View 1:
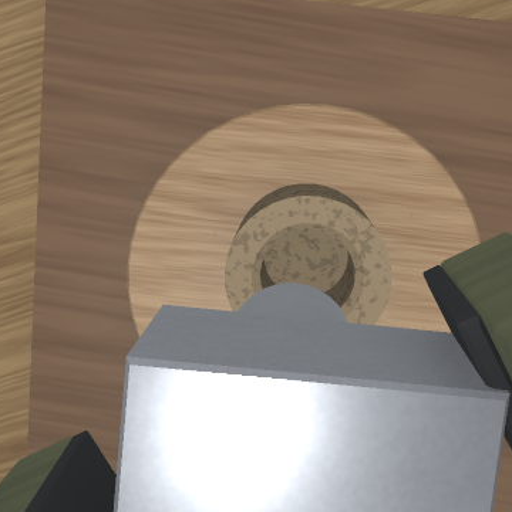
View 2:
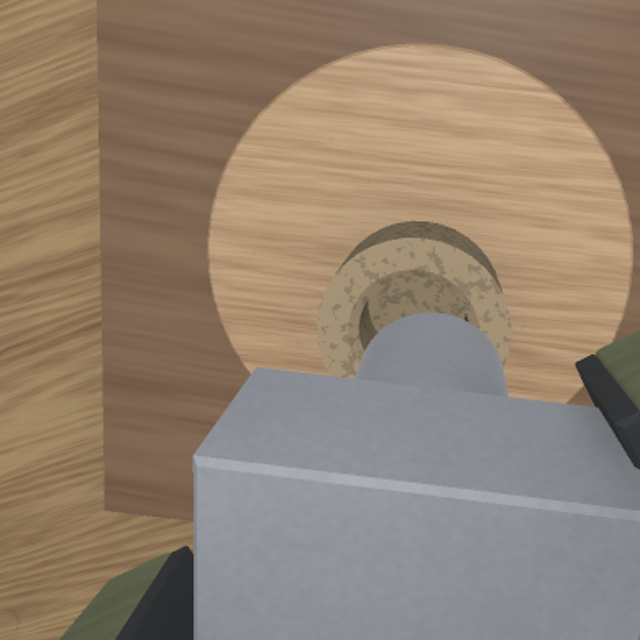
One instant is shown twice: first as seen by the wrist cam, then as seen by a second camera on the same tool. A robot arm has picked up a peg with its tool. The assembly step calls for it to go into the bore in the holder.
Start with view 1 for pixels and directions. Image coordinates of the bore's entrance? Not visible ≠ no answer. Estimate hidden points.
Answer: (307, 278)

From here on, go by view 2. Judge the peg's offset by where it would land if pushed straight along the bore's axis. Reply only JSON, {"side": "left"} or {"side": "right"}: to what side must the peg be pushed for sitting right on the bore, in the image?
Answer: {"side": "left"}

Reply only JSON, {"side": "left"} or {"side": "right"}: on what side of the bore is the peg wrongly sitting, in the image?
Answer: {"side": "right"}

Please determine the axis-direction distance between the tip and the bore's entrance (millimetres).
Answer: 30

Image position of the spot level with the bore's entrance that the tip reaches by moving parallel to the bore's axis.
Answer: (433, 320)

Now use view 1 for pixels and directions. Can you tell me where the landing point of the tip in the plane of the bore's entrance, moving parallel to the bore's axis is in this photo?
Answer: (290, 289)

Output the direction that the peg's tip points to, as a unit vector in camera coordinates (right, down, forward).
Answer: [-0.01, -0.08, 1.00]

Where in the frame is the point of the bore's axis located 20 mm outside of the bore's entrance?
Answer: (311, 309)

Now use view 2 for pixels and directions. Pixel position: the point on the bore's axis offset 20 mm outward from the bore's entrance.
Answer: (408, 372)

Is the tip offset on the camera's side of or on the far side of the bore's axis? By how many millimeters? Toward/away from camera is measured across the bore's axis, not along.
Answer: 3 mm to the camera's side

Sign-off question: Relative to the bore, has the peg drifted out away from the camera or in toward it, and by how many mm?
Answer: In toward the camera, 3 mm

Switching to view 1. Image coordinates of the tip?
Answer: (290, 343)

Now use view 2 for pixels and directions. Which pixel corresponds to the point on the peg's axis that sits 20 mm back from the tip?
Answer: (425, 454)

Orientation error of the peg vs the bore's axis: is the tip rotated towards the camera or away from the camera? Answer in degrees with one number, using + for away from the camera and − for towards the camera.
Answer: -3

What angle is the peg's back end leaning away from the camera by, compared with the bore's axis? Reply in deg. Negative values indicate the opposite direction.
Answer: 3

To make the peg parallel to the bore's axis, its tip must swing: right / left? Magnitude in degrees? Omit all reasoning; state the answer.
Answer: 1 degree left

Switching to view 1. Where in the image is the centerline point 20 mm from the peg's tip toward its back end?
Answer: (292, 396)

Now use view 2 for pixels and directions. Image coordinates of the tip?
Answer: (431, 380)

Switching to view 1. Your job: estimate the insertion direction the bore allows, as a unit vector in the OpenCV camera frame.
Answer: [0.01, -0.13, 0.99]

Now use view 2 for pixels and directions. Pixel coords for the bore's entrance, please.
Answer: (413, 333)

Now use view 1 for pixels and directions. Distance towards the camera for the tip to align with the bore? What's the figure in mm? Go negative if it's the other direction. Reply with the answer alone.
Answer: 3

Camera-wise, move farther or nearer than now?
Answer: Nearer
